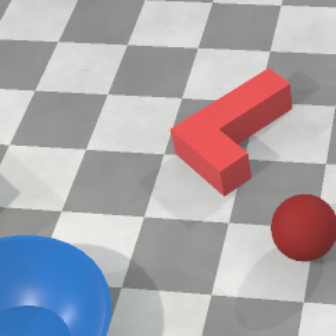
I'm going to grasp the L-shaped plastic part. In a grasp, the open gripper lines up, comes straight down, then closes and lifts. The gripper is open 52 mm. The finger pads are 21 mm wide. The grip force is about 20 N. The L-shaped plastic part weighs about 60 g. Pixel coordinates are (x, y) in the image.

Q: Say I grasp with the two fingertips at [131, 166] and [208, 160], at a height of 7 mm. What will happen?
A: A finger hits the L-shaped plastic part on the way in.
